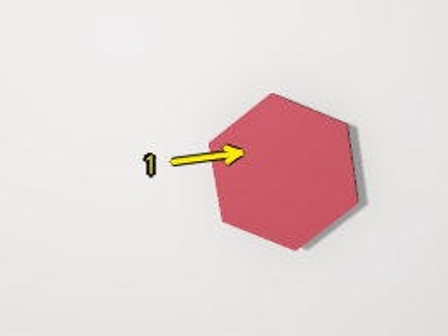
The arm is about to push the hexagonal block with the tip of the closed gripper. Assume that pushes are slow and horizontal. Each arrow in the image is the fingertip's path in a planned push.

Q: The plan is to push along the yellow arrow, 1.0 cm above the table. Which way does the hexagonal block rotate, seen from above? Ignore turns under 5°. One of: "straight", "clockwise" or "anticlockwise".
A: clockwise
